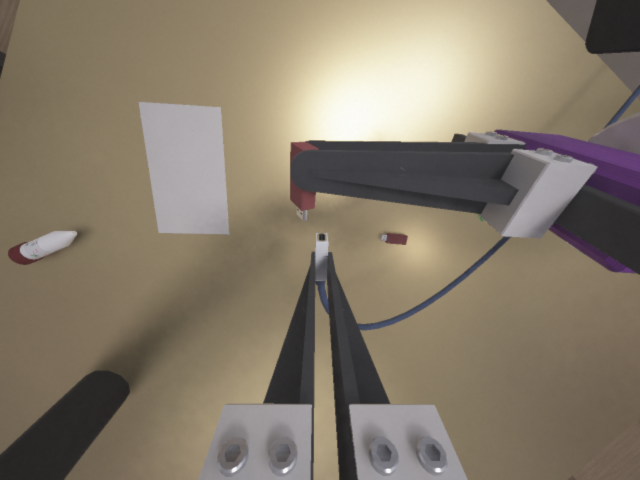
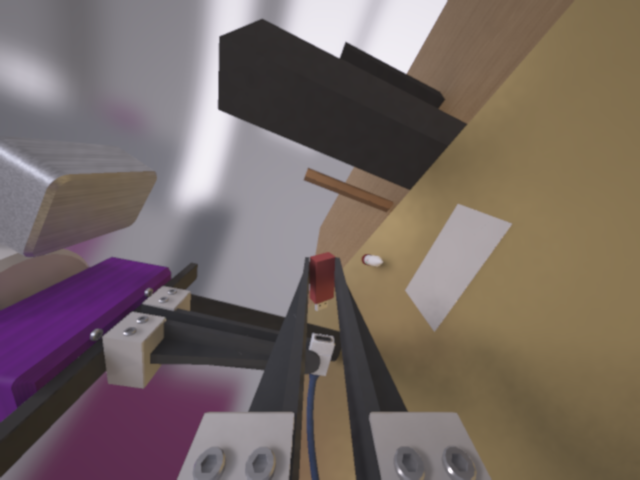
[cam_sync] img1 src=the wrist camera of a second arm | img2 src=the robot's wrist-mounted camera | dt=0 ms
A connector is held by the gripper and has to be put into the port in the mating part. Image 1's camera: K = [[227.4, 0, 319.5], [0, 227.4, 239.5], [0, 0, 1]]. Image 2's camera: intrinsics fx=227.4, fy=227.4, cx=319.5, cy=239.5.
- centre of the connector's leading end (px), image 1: [301, 217]
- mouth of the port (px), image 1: [321, 237]
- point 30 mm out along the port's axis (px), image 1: [323, 179]
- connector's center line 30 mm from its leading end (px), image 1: [303, 154]
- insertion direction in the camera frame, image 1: [-0.02, 0.90, 0.43]
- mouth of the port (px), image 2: [323, 338]
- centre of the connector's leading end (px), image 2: [321, 308]
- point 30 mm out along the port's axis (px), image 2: [335, 293]
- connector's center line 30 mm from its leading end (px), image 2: [322, 262]
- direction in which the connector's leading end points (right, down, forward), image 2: [-0.02, 0.92, 0.39]
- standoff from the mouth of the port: 12 mm
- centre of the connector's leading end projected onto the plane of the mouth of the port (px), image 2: [317, 324]
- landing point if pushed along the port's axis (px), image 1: [301, 239]
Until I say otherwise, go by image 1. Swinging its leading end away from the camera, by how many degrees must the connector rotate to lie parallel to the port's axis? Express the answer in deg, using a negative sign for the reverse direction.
-10
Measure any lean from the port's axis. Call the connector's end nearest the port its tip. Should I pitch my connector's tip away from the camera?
No.
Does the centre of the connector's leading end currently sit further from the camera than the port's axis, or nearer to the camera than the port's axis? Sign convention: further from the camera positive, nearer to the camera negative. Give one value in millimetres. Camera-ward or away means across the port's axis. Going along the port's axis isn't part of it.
-3
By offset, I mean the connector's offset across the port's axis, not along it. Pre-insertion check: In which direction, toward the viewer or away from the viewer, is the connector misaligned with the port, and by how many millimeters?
Toward the viewer, 3 mm
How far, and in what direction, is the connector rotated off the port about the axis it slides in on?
30 degrees counterclockwise
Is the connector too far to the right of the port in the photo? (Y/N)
N
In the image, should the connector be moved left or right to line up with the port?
Right
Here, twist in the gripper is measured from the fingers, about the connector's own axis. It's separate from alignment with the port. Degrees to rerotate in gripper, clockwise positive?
+30°
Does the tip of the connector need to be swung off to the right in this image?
Yes.
